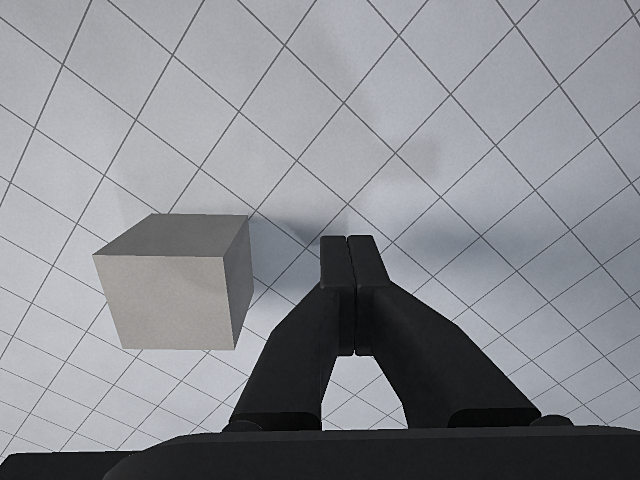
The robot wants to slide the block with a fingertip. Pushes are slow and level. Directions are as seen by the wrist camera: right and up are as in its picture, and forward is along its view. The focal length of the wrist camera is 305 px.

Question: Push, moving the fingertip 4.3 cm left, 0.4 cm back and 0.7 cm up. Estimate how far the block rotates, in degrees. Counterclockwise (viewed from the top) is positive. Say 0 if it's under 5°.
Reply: 21

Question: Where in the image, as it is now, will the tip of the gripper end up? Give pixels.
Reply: [208, 244]

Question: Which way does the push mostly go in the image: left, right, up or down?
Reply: left

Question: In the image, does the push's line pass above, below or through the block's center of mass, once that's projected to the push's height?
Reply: Above it

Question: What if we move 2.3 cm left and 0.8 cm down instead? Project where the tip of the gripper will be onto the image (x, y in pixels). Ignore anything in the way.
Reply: [276, 291]

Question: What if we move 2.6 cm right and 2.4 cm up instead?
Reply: [427, 192]
